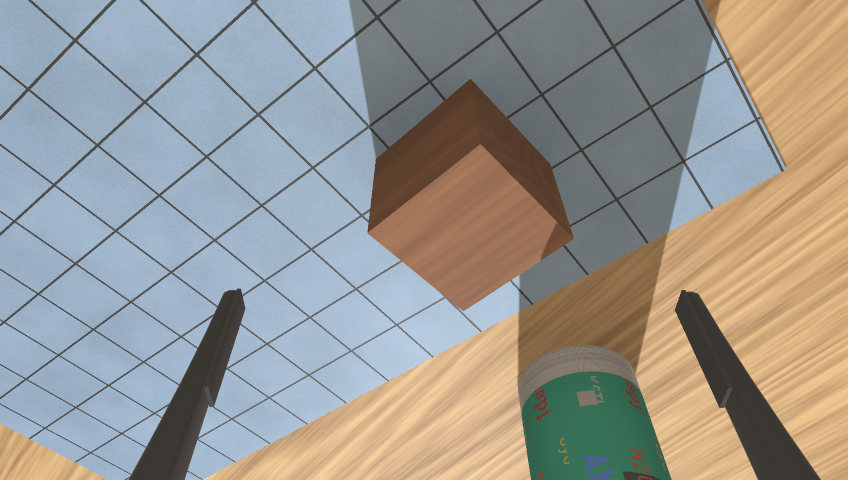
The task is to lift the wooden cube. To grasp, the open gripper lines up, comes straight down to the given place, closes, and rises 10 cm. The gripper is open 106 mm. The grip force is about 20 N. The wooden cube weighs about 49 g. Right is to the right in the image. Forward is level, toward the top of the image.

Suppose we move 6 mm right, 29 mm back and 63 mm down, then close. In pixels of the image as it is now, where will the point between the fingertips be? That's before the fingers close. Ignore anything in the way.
[466, 238]

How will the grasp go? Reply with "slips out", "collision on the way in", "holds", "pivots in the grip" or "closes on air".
slips out
